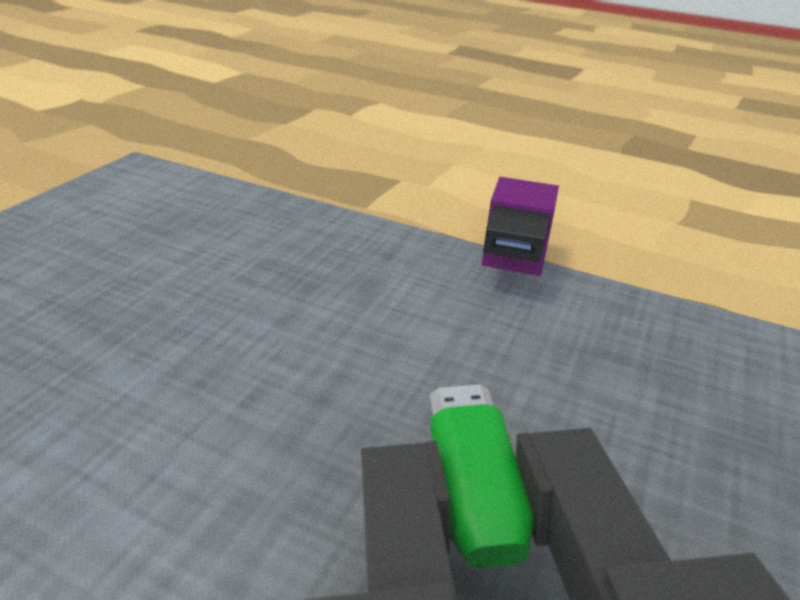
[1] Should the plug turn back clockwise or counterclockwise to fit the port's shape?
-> clockwise

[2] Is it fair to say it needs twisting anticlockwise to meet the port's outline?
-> No

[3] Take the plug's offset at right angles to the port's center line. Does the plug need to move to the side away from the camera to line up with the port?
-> No

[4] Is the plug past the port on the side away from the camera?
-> Yes

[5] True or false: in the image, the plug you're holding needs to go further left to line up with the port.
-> False

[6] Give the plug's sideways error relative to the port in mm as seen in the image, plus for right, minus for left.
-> -3.3 mm

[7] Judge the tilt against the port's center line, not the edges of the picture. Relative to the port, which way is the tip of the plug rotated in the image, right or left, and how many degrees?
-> Left, 21 degrees
